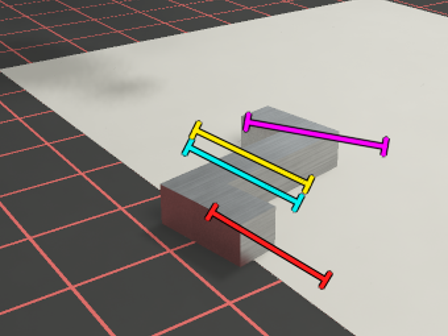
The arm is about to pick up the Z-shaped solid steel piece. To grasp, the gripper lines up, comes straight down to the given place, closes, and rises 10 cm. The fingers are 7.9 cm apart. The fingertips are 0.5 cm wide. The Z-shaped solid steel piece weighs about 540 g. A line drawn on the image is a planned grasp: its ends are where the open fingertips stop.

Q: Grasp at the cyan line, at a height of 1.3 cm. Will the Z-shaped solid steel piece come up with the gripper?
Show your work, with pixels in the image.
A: Open fingertips: [188, 146] and [298, 202]
Way in: clear.
The fingers overlap it by 0.7 cm from their tips.
Width at the pads: 2.1 cm
Once gripped, the pads press on it head-on.
Weight: about 540 g
Center of mass: [256, 174], 0.9 cm horizontally from the middle of where it's gripped
The pads can hold that.
Answer: Yes.
